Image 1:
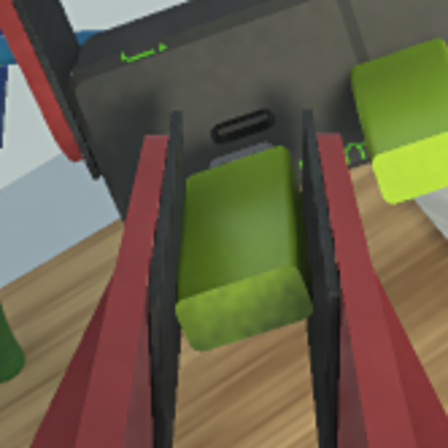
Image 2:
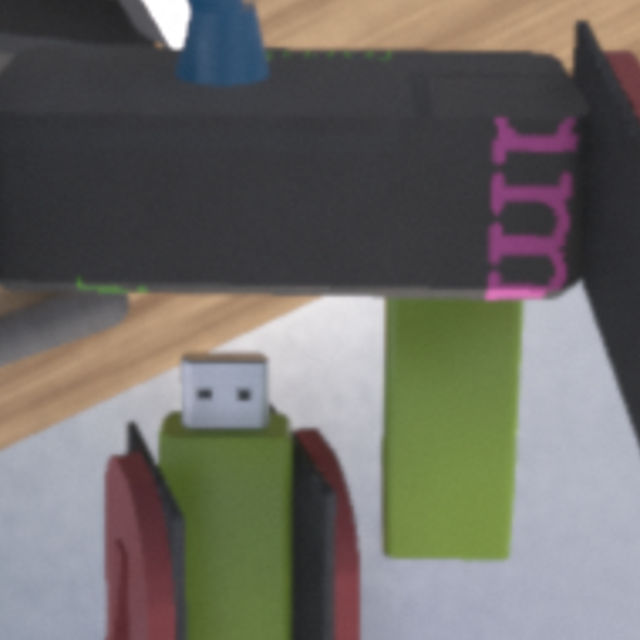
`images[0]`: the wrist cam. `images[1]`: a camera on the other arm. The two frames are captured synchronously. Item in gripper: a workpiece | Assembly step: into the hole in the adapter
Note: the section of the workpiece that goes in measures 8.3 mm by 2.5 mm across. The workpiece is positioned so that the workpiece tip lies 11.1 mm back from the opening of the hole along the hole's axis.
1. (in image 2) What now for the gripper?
It's lined up and straight, so slide it straight in.
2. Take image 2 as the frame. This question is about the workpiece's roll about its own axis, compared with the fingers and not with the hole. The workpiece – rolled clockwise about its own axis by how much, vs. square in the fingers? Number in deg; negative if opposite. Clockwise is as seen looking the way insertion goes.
-20
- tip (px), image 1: [242, 159]
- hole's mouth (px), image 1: [242, 126]
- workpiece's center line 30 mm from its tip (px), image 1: [243, 274]
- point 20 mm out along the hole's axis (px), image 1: [242, 188]
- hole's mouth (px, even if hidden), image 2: [223, 243]
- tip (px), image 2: [224, 356]
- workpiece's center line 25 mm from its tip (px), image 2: [227, 592]
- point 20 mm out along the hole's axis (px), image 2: [225, 442]
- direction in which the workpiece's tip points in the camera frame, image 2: [0.00, -0.96, -0.27]
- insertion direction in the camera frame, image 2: [0.00, -0.96, -0.27]
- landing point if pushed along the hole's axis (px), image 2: [224, 243]
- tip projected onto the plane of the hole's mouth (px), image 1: [242, 126]
